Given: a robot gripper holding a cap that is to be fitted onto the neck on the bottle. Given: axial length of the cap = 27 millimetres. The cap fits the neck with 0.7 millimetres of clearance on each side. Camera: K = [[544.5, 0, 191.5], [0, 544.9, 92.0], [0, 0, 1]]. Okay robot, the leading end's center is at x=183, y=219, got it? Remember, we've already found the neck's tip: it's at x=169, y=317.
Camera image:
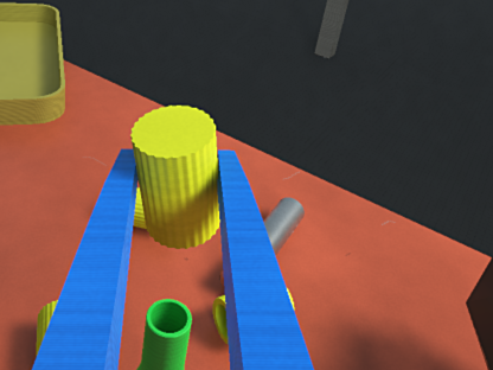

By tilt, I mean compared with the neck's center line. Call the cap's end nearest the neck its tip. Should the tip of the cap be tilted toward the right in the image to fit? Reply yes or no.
no
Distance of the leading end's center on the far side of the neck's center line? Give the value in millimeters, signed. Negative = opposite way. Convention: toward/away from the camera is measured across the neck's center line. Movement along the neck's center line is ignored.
4
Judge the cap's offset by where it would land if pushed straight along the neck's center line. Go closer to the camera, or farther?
Closer.
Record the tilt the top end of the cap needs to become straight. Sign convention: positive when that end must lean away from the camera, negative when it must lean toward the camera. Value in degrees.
7°
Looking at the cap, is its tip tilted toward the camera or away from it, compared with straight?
away
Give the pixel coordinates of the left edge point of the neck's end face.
x=146, y=313
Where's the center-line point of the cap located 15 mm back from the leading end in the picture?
x=177, y=173
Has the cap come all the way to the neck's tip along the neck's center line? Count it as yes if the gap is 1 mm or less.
No
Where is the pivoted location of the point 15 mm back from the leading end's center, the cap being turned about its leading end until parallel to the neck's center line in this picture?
x=189, y=168
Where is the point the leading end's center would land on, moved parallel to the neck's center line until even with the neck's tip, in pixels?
x=171, y=305
